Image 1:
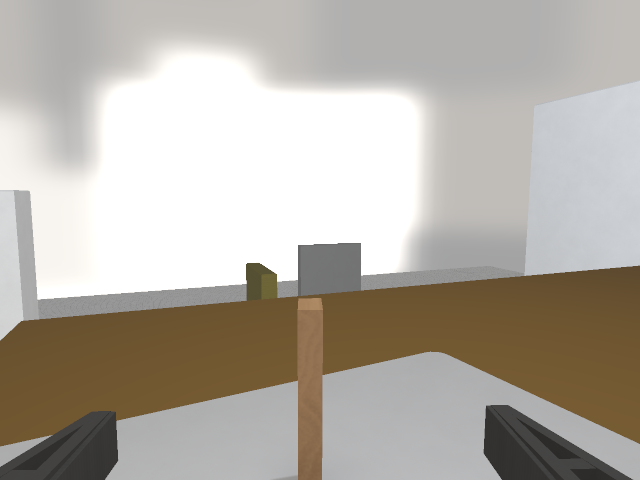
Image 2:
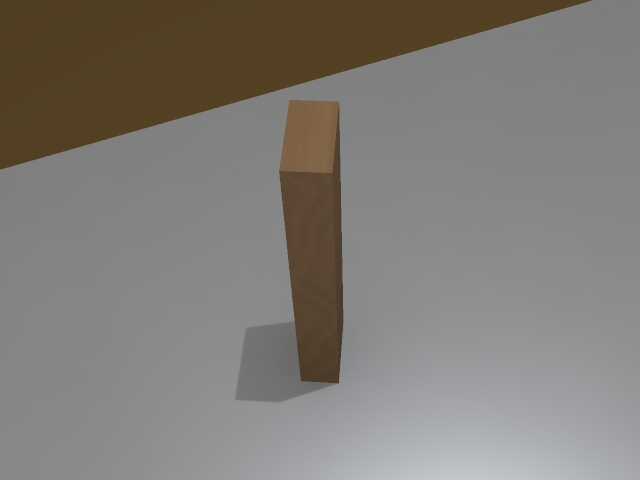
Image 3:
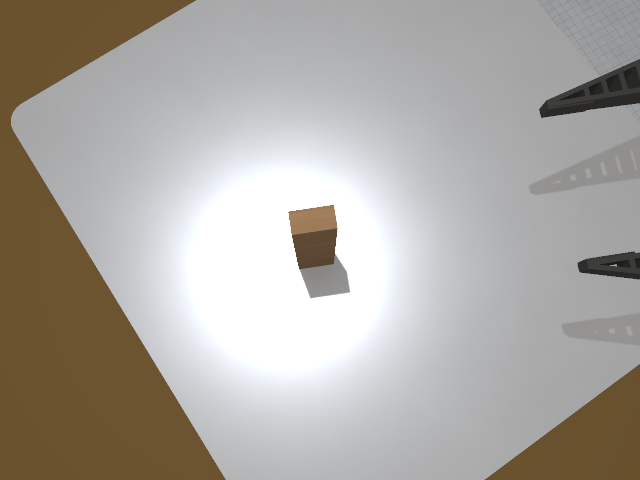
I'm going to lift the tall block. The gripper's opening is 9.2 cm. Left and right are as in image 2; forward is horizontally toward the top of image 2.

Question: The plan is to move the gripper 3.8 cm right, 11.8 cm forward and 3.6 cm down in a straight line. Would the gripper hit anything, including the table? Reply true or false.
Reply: false
